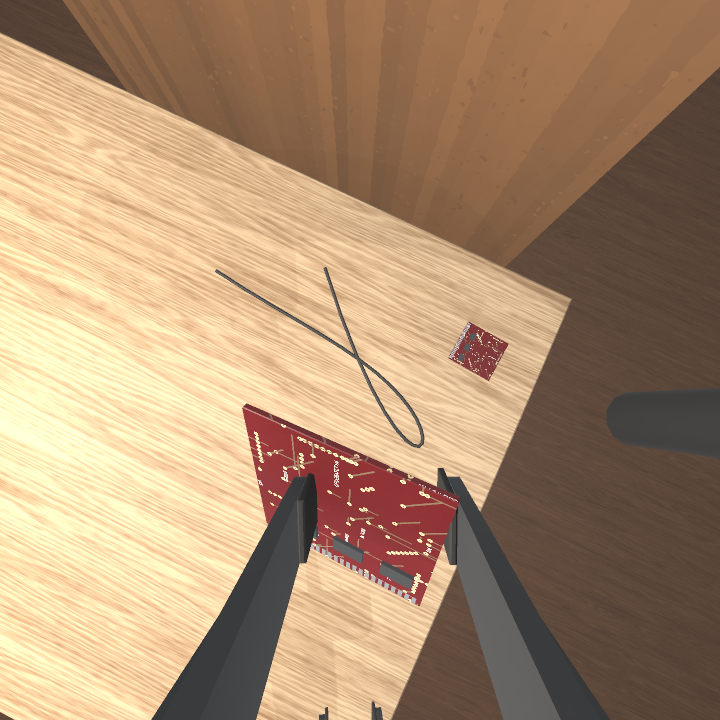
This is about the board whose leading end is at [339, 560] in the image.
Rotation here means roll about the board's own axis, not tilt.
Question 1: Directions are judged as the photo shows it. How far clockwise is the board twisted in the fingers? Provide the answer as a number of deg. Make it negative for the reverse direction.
25
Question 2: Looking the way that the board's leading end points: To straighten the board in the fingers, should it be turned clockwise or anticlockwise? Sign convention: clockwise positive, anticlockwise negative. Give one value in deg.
-25
